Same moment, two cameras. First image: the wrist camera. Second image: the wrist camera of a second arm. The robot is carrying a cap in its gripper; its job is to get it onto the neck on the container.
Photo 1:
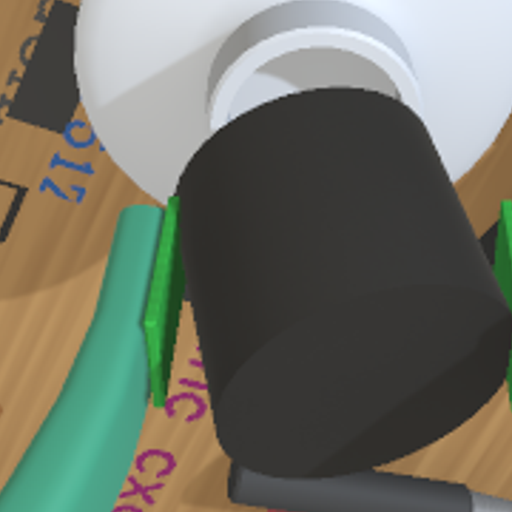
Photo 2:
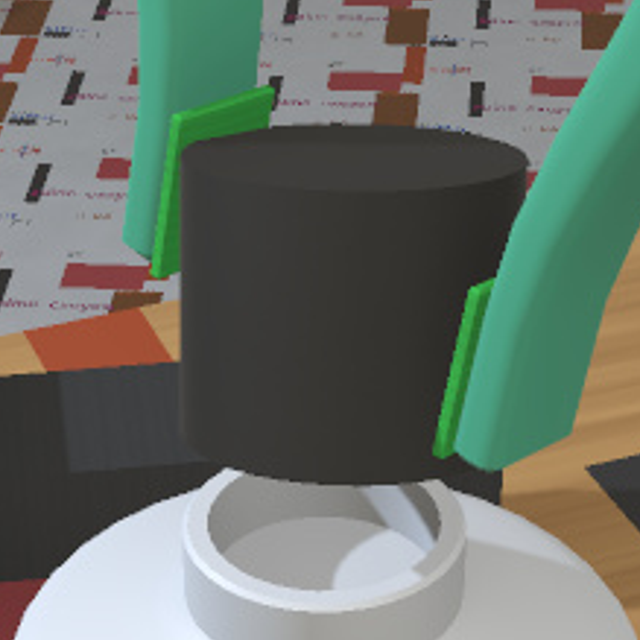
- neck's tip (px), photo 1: (316, 125)
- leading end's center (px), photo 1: (305, 184)
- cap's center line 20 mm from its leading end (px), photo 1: (345, 307)
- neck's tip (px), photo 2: (323, 520)
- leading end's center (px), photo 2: (346, 433)
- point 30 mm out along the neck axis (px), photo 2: (324, 292)
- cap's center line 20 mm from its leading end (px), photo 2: (350, 256)
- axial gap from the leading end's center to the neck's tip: 13 mm
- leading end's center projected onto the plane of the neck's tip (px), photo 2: (345, 526)
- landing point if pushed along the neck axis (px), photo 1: (299, 131)
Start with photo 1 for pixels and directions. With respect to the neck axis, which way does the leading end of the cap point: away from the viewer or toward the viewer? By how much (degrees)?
toward, 14°
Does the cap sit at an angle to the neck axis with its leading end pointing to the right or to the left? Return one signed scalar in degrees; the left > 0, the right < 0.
9
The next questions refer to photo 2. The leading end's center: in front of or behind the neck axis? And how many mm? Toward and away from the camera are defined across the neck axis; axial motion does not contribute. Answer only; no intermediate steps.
in front, 1 mm
